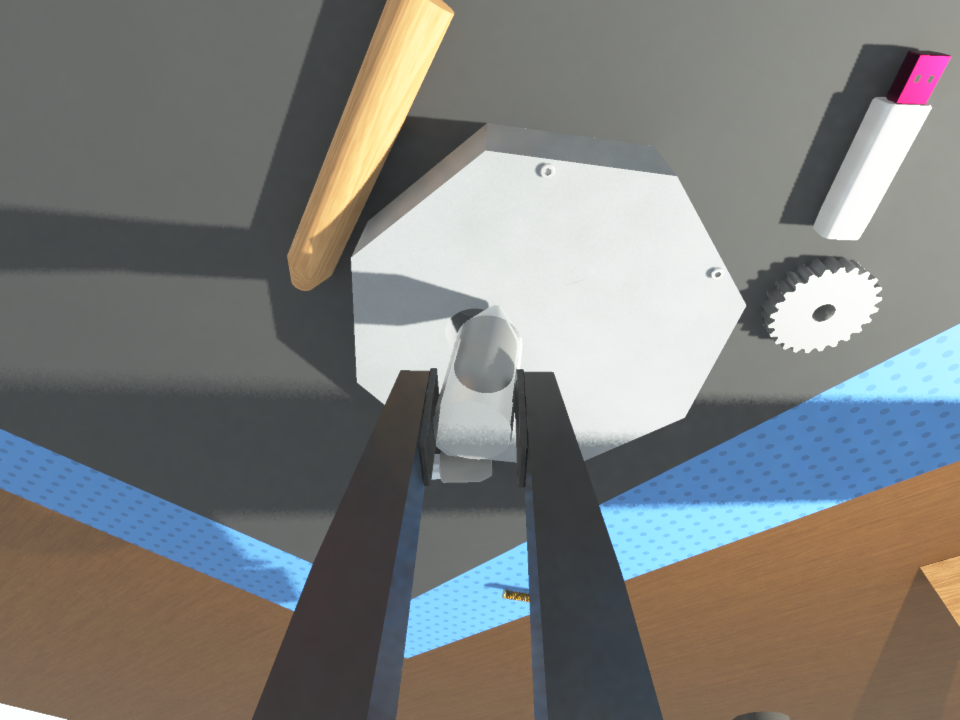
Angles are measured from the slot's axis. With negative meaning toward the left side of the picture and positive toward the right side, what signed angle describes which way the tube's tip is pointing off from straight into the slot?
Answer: +6°

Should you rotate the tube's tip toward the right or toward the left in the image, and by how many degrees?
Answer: Toward the left, 6°

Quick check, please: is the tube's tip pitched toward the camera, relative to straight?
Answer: No

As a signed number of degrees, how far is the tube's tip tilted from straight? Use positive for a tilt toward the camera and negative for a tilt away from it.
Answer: -2°

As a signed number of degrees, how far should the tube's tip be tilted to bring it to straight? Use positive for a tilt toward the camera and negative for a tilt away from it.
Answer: +2°

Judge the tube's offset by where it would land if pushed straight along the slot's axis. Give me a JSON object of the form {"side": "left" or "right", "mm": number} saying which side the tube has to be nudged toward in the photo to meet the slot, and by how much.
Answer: {"side": "left", "mm": 6}

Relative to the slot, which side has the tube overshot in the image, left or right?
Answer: Right

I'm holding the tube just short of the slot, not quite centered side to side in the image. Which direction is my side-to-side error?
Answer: Rightward.

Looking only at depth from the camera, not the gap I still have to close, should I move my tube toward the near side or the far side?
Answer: Toward the far side.

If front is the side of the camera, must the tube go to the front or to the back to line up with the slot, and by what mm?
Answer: To the back, 11 mm.

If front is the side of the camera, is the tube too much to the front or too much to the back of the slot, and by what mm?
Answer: Too much to the front, 11 mm.
